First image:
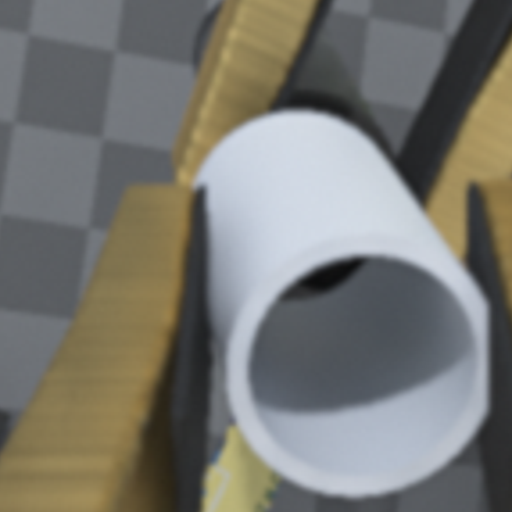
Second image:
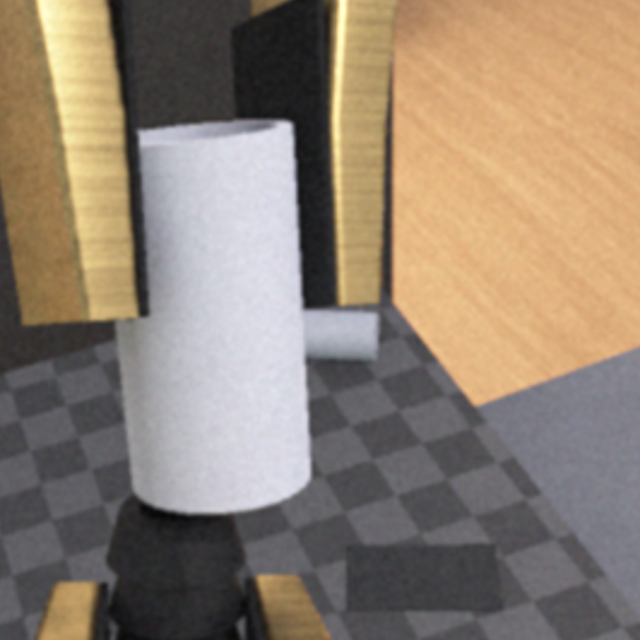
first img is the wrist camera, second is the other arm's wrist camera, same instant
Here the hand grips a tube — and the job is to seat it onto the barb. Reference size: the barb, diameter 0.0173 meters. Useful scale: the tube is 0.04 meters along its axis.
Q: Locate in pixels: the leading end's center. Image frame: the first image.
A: (293, 215)

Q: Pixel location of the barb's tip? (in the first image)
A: (326, 251)

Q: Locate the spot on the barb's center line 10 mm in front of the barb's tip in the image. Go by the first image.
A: (335, 281)

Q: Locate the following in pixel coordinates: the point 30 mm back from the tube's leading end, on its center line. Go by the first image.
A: (342, 321)

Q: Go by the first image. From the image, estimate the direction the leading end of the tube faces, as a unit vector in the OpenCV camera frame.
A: [-0.13, -0.16, 0.98]

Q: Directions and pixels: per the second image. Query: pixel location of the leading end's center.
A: (221, 479)

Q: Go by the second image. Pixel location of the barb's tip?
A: (174, 507)

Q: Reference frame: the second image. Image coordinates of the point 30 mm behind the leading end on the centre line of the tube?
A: (201, 223)

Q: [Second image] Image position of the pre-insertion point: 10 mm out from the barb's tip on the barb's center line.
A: (172, 429)

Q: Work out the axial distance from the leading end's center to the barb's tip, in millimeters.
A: 4.6 mm

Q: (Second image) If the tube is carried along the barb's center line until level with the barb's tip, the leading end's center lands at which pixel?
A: (221, 515)

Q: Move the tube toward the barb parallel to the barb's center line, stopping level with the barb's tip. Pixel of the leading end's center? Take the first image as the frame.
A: (290, 203)

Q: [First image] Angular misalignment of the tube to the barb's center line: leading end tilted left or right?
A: Left

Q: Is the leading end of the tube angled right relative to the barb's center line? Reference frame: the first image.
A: No

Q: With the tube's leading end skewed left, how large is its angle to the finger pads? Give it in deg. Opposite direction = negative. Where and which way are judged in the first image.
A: 8

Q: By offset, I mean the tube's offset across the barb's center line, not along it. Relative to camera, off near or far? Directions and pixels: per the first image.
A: Near

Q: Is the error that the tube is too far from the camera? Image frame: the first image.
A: No

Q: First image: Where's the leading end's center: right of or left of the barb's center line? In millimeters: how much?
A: Left, 2.0 mm

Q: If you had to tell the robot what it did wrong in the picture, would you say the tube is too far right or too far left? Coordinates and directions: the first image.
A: I'd say it's too far left.

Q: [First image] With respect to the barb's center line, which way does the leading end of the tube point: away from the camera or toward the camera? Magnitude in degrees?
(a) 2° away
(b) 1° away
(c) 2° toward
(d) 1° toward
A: c

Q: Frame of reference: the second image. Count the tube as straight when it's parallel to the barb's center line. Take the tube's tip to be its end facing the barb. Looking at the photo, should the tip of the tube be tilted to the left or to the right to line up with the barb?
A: To the left.

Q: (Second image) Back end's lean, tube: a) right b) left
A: b
